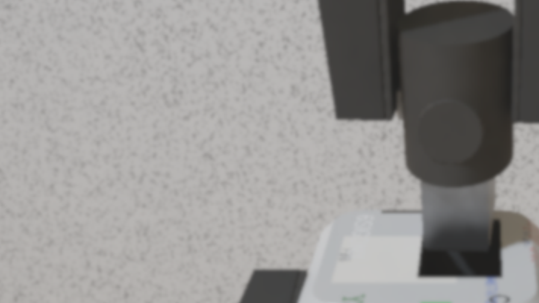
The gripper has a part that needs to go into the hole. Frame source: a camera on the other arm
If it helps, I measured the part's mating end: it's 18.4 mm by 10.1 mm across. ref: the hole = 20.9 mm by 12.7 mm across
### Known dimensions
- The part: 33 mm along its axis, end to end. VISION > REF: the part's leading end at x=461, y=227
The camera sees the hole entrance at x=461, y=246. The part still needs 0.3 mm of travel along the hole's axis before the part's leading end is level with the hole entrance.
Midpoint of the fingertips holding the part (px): x=457, y=101
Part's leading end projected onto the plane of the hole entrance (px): x=461, y=228
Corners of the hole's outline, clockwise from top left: x=423, y=219, x=500, y=219, x=503, y=278, x=416, y=278
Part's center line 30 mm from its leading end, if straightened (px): x=459, y=38
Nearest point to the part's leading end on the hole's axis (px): x=461, y=245
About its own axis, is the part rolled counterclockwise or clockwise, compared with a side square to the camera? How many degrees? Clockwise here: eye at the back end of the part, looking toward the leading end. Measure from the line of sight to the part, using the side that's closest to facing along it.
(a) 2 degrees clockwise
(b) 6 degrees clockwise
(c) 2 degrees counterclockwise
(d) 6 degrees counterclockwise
b
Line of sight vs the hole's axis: 64 degrees
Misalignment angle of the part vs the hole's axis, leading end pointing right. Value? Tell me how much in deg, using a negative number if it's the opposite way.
1
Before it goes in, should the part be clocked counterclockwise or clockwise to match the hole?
counterclockwise
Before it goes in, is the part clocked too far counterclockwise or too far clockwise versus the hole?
clockwise
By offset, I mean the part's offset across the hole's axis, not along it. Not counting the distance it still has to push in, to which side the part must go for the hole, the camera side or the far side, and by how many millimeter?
To the camera side, 6.7 mm.
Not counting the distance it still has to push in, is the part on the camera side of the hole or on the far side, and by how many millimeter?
On the far side, 6.7 mm.
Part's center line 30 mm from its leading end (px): x=456, y=39
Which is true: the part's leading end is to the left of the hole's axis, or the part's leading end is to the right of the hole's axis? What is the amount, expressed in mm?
Right, 0.1 mm
